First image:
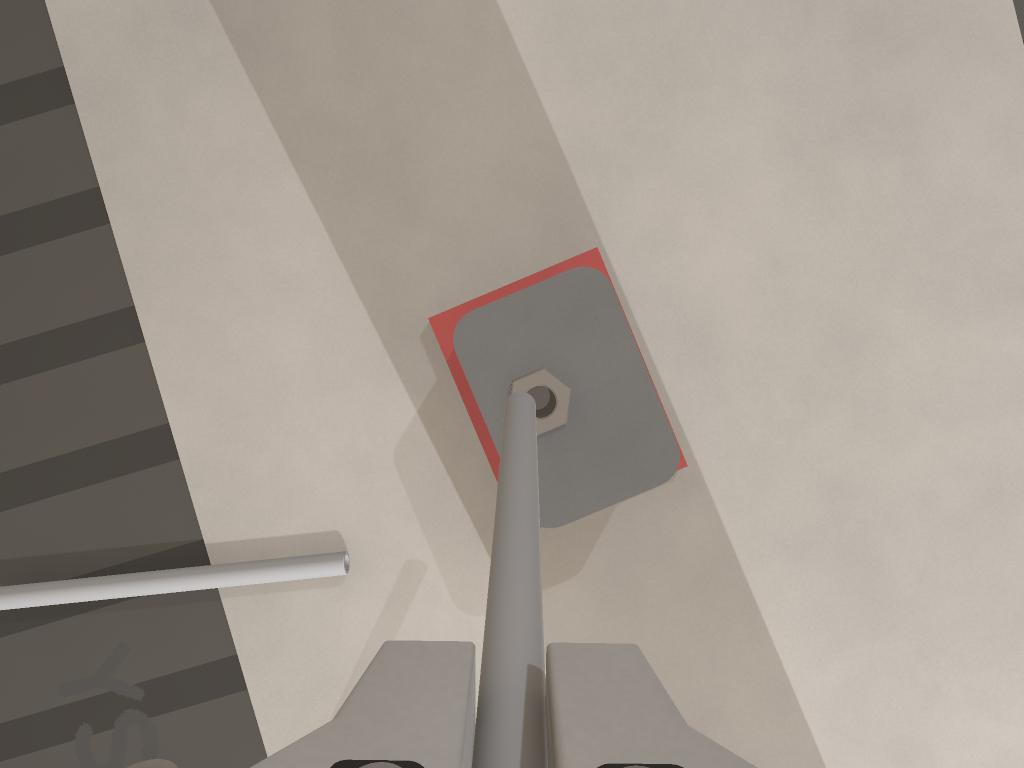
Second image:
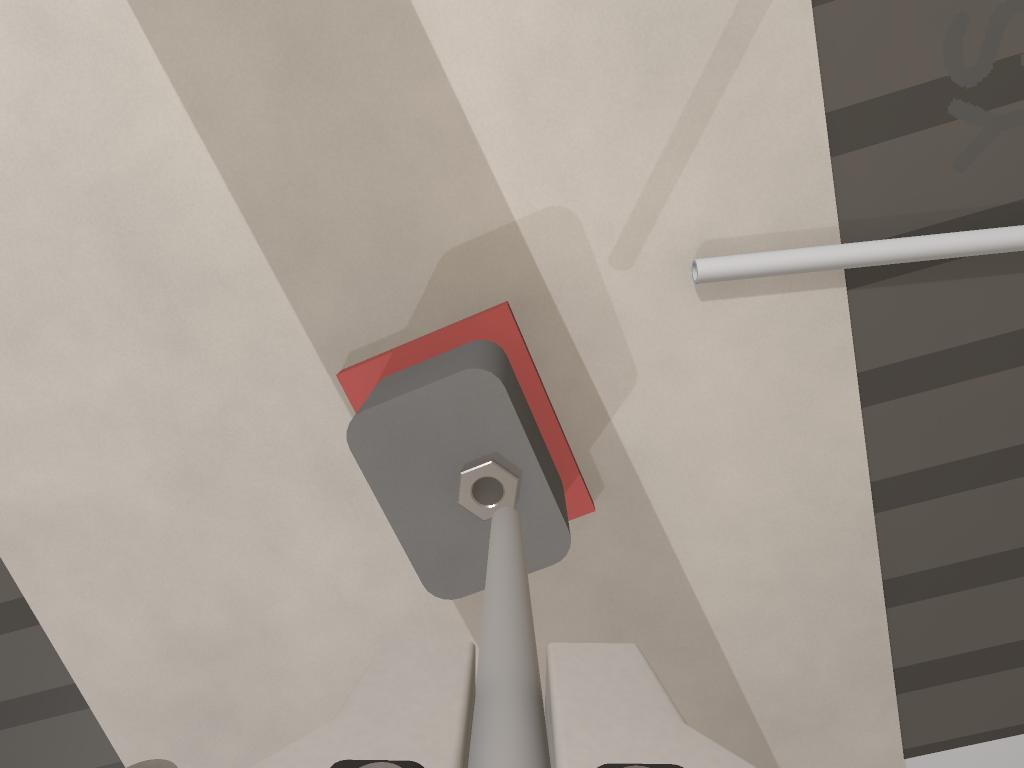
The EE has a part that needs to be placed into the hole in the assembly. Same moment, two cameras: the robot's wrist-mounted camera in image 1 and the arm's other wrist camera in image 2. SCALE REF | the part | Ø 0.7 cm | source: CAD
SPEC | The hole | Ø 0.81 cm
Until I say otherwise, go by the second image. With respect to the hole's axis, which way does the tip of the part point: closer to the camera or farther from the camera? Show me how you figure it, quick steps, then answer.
If it were straight, the part would be seen about 30° from end-on
It's seen about 12° from end-on
Its tail end leans 30 - 12 = 18° closer to the camera, so its tip points farther from the camera
Answer: Farther
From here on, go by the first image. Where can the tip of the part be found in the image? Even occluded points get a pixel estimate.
(520, 405)
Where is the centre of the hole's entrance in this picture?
(540, 402)
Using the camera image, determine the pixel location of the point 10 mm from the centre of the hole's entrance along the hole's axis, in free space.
(541, 404)
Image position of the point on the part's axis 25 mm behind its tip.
(519, 454)
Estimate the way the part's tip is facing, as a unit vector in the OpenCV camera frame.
[0.02, -0.33, 0.94]
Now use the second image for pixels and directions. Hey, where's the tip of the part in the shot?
(506, 521)
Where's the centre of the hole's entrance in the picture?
(487, 492)
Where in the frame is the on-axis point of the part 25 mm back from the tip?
(506, 550)
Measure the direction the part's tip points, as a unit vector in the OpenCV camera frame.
[-0.01, 0.00, 1.00]
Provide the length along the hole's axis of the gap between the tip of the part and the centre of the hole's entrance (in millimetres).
14.9
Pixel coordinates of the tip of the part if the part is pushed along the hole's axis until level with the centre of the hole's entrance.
(507, 492)
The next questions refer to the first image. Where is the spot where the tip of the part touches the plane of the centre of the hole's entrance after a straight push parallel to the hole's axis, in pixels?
(519, 401)
